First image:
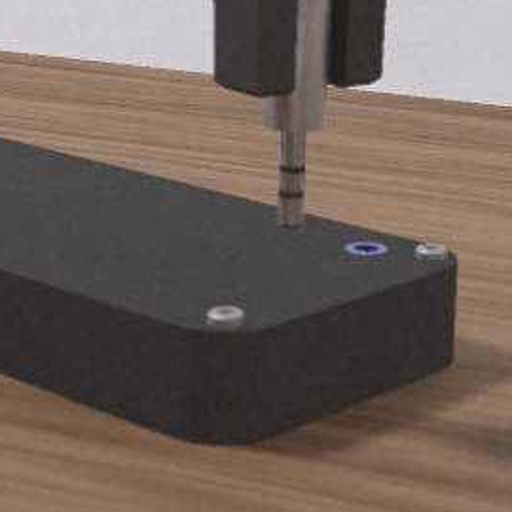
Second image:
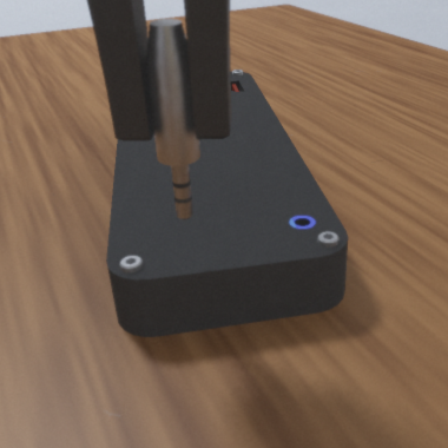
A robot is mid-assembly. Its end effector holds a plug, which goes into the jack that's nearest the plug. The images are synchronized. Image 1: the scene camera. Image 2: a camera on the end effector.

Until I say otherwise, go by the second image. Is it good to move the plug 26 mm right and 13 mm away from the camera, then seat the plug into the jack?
Yes. It's already straight, so go ahead.
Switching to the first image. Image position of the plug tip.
(289, 225)
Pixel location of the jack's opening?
(366, 248)
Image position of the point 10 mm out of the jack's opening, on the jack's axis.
(368, 184)
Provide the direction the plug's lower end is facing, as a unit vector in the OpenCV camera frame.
[-0.05, 0.98, 0.19]
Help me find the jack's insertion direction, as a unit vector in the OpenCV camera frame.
[-0.04, 0.98, 0.18]
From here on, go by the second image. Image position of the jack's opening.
(302, 222)
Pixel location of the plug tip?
(185, 216)
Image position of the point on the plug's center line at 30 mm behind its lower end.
(171, 77)
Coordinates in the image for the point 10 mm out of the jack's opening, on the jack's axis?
(302, 185)
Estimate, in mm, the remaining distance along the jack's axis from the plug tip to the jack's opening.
11 mm
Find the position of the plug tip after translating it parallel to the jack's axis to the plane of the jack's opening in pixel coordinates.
(189, 258)
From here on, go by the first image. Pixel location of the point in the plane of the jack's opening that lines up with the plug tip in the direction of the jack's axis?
(288, 301)
